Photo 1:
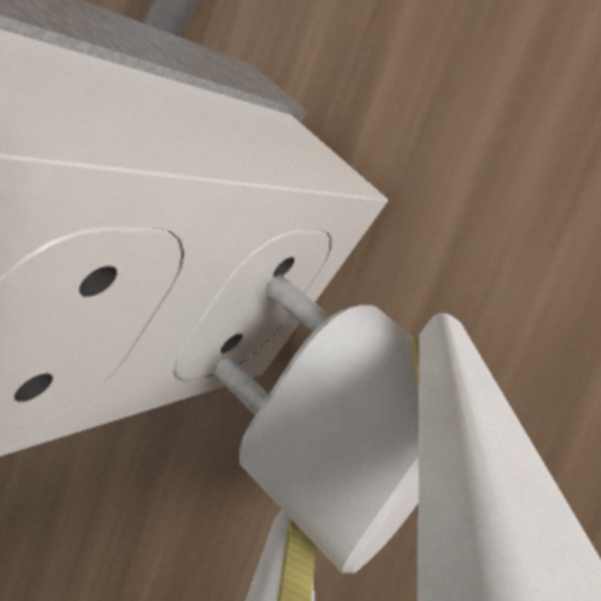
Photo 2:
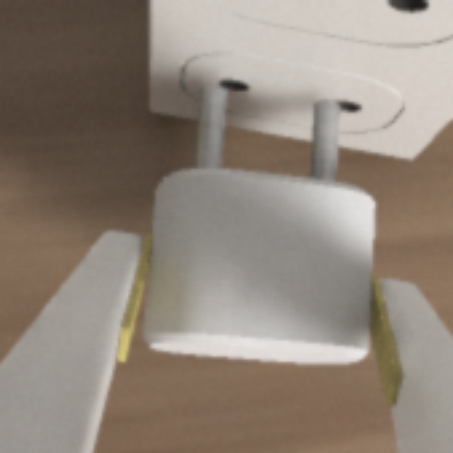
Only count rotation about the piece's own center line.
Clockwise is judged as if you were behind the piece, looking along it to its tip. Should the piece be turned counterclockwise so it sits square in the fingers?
Yes

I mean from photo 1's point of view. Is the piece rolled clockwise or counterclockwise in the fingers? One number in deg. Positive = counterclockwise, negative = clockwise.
-5

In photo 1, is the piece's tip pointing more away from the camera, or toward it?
Away

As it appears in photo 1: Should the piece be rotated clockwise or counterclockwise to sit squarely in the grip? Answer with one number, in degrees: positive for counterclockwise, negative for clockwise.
5
